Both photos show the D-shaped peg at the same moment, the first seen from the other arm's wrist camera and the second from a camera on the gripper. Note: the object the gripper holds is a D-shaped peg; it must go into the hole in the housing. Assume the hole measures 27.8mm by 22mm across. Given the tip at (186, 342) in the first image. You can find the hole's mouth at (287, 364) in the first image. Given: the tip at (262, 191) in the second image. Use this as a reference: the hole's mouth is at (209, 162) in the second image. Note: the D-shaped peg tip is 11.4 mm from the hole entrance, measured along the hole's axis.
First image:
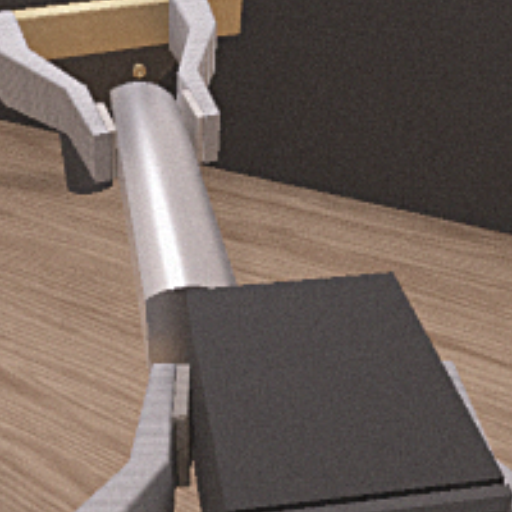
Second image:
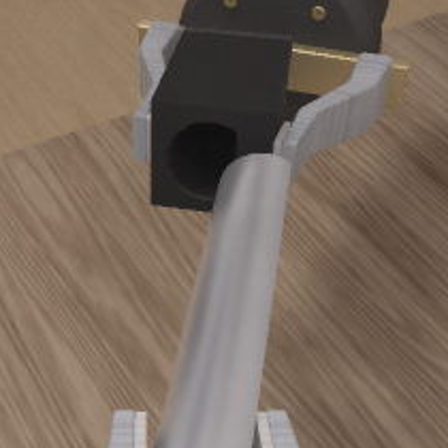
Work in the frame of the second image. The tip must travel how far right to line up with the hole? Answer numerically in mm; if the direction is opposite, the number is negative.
-18.5
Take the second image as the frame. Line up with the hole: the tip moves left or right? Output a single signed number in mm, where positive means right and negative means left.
-18.5
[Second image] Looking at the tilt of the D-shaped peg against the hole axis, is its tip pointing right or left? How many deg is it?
Left, 1 deg
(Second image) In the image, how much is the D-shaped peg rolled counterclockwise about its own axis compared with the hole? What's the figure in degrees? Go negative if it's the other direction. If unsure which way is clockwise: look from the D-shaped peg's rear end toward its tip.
0
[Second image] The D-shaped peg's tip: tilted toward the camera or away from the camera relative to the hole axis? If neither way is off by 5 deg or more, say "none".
none
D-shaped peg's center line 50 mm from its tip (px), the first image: (160, 225)
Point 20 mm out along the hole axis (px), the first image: (269, 306)
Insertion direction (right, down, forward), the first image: [0.16, 0.53, -0.83]
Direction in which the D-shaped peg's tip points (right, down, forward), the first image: [0.18, 0.51, -0.84]
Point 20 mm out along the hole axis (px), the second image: (198, 197)
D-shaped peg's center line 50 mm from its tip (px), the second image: (242, 298)
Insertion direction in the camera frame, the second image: [0.23, -0.68, 0.70]
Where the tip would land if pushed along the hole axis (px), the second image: (266, 171)
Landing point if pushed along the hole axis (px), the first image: (192, 377)
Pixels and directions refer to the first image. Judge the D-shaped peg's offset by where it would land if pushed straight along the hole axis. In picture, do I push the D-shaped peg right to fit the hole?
Yes
